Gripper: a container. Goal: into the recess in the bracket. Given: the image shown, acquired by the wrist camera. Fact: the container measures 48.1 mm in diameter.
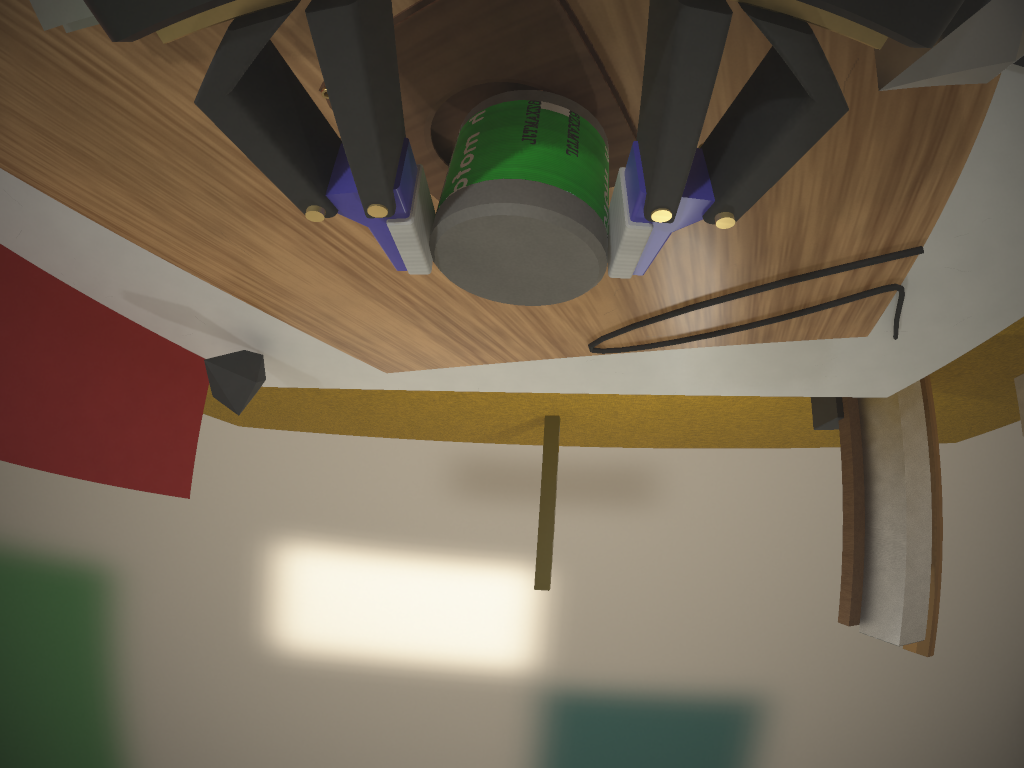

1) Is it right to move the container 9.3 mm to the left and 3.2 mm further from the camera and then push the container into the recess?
No. Swing the container's tail end 3 deg to the right, pivoting on its leading end. Then make that move, and guide it straight in.
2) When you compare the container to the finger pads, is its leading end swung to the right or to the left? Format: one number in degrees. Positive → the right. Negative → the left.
5
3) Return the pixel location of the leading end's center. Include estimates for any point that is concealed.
[533, 144]
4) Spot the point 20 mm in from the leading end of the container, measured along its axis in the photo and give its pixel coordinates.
[527, 188]
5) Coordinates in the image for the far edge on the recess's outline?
[502, 188]
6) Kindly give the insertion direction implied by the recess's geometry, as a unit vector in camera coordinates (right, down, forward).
[0.07, -0.96, 0.28]
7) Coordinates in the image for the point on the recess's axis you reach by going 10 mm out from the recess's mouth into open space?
[502, 162]
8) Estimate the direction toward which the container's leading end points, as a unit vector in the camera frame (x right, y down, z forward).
[0.12, -0.94, 0.31]
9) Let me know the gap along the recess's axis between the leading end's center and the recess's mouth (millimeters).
3.5
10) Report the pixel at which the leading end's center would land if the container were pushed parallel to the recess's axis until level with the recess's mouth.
[534, 137]
